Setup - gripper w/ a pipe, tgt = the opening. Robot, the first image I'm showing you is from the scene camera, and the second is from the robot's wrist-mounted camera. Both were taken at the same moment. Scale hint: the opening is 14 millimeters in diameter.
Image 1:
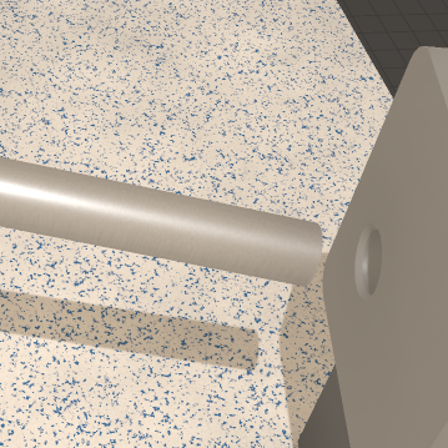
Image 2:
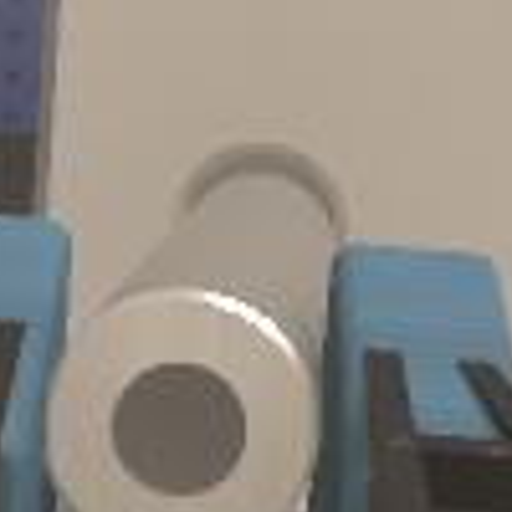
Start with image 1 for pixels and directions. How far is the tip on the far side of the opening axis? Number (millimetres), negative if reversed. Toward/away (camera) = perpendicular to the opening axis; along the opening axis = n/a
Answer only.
-0.6

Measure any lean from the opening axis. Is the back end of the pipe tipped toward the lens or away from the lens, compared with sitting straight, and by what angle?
Toward the lens, 5°

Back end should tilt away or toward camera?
away
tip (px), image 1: [308, 254]
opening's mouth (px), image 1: [368, 261]
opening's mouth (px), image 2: [259, 229]
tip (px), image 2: [257, 250]
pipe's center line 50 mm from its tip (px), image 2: [232, 307]
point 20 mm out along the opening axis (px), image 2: [254, 277]
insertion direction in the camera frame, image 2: [0.04, -0.29, 0.96]
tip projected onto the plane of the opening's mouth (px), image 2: [260, 220]
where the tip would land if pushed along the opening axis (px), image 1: [369, 259]
